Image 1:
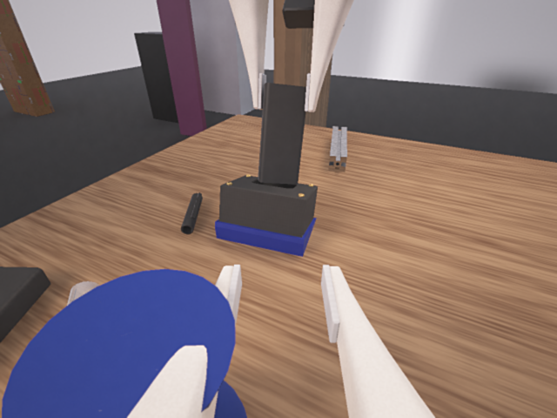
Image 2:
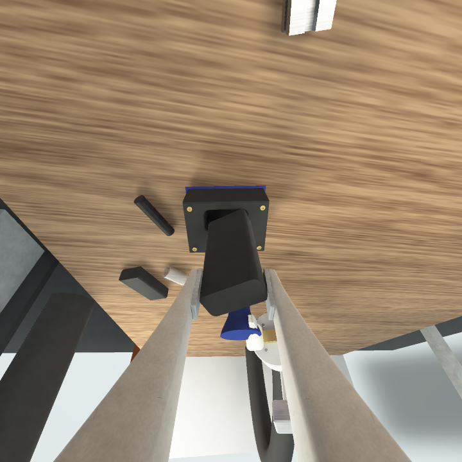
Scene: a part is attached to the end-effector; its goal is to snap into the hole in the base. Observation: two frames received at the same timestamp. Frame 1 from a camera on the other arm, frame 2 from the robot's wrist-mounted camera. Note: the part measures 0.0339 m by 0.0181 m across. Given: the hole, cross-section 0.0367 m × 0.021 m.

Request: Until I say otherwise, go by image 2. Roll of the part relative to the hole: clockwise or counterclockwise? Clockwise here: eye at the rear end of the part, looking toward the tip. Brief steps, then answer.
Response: Across its tip, its midline runs from [212, 231] to [248, 216]
Matched to the hole, that would run from [209, 224] to [249, 223]
So it's rolled about 25° counterclockwise
=> counterclockwise

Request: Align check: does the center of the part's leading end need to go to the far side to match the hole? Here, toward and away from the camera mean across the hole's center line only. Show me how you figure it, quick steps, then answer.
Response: Image 2: tip at [229, 224], hole at [225, 220]
Image 1: tip at [277, 181], hole at [274, 183]
Let g be the gap along the axis, d the offset away from image 2's camera, and s the offset to the right in image 2
s ≈ 3.2 mm
In image 2 it looks 2.8 mm out along the axis: 0.48 g + 0.87 d - 0.02 s = 2.8
In image 1 it looks 2.3 mm out along the axis: 0.98 g - 0.21 d - 0.06 s = 2.3
Solving: g = 2.9 mm, d = 1.7 mm
=> no

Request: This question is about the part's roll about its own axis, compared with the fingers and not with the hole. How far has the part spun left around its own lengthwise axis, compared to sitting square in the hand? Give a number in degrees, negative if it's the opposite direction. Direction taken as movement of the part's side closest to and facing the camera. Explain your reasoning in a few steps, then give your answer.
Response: Across its tip, its midline runs from [212, 231] to [248, 216]
Square in the fingers, that would run from [209, 224] to [249, 223]
So it's rolled about 25° left
=> +25

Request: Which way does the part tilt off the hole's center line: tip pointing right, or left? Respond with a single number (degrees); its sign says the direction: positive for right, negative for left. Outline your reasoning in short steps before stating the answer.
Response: Tip at [229, 224]
50 mm back along its center line: [231, 263]
If it were straight, that would be at [231, 263]
The difference has a component of 0.0 px left
At about 1.56 px/mm, that's 0.0 / 1.56 = 0.0 mm
Its rear end leans asin(0.0 / 50) = 0° that way
=> 0

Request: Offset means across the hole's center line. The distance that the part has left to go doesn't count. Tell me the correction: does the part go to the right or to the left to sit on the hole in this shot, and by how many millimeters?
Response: To the left, 3.2 millimeters
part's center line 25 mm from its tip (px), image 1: [280, 152]
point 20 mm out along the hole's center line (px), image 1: [276, 160]
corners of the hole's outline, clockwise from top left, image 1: [250, 182], [259, 178], [297, 184], [291, 188]
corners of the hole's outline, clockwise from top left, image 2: [203, 210], [247, 209], [246, 230], [205, 231]
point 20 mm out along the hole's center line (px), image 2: [226, 233]
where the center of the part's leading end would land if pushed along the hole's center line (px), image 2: [229, 222]
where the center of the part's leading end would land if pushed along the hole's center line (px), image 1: [277, 184]

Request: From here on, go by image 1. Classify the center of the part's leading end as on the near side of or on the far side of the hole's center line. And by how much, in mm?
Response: 2.4 mm to the near side

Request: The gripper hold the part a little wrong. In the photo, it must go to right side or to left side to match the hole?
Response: Left side

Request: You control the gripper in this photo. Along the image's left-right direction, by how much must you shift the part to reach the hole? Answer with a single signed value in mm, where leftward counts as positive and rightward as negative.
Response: +2.6 mm
